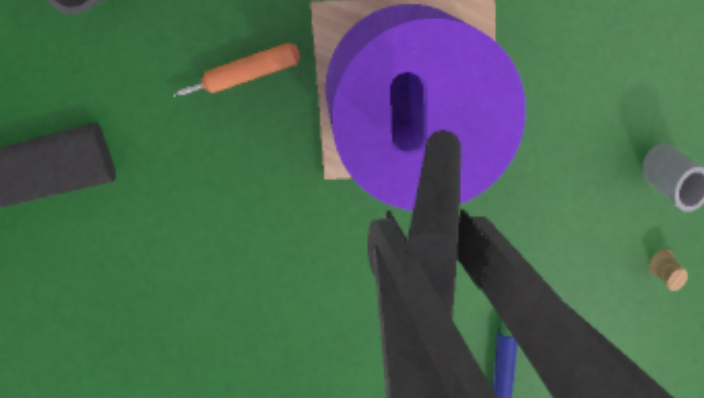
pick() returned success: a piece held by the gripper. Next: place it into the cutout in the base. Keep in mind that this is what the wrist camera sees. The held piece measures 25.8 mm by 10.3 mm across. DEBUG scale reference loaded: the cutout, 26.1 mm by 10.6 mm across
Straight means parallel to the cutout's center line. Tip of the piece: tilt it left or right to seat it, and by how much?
Left by 15°
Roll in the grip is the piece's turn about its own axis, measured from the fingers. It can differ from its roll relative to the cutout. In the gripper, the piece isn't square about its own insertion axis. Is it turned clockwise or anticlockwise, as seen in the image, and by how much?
anticlockwise, 7°
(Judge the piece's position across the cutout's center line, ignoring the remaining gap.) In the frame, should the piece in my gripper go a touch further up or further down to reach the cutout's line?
up
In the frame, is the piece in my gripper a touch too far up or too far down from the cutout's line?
down
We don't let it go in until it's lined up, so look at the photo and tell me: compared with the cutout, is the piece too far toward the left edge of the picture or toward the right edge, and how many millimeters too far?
Toward the right edge, 7.9 mm
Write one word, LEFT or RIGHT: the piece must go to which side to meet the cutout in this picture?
LEFT
